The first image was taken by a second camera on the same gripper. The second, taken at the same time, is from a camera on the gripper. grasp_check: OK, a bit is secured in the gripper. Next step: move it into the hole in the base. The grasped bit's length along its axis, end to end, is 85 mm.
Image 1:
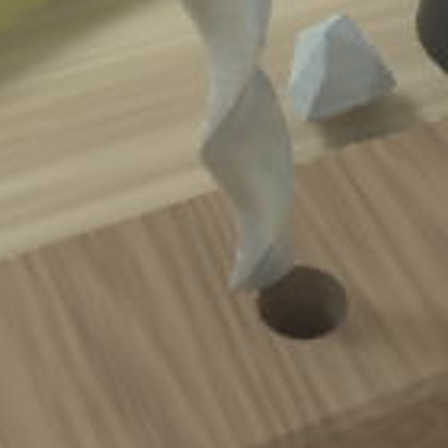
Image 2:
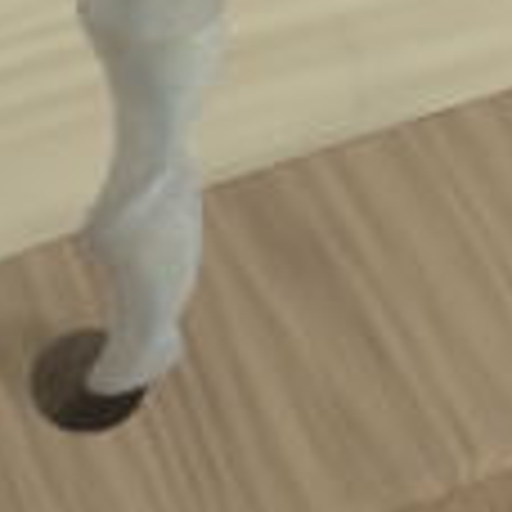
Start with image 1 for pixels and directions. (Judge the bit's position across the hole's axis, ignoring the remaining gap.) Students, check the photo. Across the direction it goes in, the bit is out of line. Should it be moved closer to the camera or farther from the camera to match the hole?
Closer

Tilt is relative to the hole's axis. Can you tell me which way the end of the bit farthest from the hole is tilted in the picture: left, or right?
Left

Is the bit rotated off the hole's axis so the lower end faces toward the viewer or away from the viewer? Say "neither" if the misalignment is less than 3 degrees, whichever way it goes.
neither

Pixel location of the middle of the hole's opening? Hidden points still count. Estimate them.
(302, 302)

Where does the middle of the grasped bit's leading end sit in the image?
(263, 270)

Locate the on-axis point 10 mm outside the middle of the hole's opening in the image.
(305, 251)

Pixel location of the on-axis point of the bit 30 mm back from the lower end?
(235, 87)

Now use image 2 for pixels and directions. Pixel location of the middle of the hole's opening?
(88, 380)

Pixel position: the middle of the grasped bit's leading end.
(134, 364)

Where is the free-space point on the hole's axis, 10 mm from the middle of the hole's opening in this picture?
(76, 324)

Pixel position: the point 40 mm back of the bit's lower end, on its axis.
(148, 63)

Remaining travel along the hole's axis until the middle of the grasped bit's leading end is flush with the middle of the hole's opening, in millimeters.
4.9 mm

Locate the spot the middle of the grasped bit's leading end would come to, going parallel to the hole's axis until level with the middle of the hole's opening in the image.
(138, 391)

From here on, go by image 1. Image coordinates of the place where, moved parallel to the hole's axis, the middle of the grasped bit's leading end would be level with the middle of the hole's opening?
(263, 294)

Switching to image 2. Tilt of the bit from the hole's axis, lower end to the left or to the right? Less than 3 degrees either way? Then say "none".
Left

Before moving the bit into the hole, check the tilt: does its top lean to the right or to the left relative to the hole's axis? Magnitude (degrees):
Right, 6 degrees

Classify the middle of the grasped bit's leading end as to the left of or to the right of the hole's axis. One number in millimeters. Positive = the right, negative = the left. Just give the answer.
4.4

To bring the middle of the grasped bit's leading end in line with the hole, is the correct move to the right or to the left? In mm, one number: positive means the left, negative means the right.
4.4
